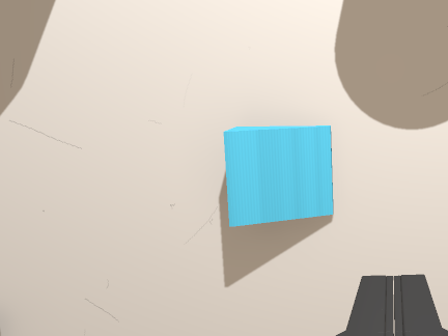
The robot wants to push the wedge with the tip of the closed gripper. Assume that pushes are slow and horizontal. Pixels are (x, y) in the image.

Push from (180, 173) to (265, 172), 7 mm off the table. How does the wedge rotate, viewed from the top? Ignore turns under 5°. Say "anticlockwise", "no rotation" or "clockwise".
no rotation
